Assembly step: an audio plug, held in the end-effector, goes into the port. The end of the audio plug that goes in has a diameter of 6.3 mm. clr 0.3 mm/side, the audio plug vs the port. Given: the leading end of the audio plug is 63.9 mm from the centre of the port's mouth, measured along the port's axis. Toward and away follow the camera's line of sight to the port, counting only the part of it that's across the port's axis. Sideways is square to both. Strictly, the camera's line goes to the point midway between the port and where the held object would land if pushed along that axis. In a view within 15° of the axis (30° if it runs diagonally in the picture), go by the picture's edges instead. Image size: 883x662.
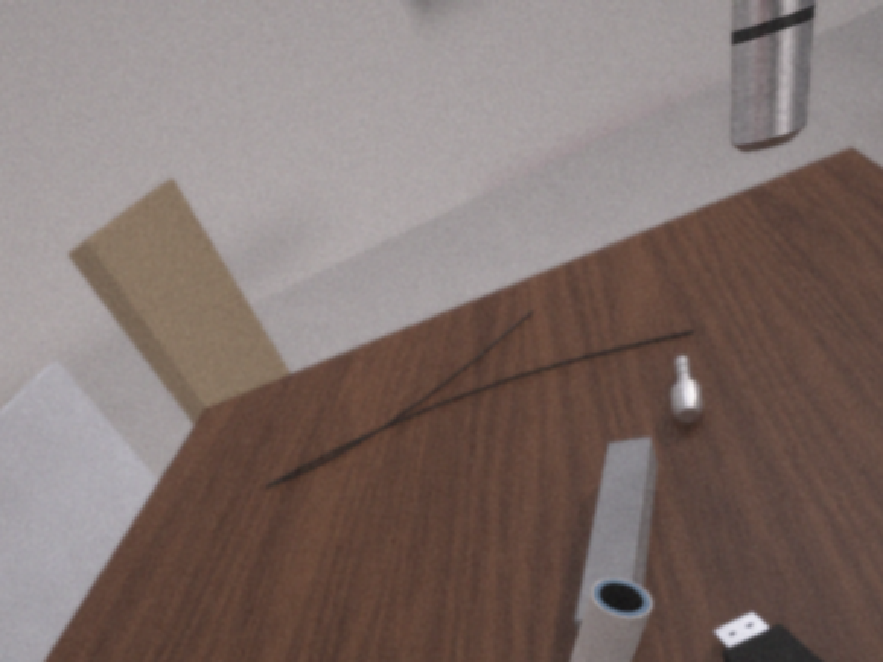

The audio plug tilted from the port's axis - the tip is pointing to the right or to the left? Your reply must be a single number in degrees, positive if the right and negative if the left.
17
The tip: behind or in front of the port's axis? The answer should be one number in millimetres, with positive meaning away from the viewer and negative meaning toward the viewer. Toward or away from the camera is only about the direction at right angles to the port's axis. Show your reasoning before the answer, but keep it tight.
Tip at [767, 144], port at [621, 597]
Gap along the axis ≈ 63.9 mm
Pushed straight in, it lands at [613, 610]
Its miss has a component of 14.8 px toward the viewer
Scale that way ≈ 4.03 px/mm
Offset = 14.8 / 4.03 = 3.7 mm
Answer: -3.7
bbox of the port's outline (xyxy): [599, 583, 643, 612]
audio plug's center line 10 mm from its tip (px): [772, 18]
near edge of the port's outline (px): [616, 610]
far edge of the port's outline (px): [625, 584]
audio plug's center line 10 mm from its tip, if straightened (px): [811, 10]
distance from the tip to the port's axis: 3.7 mm
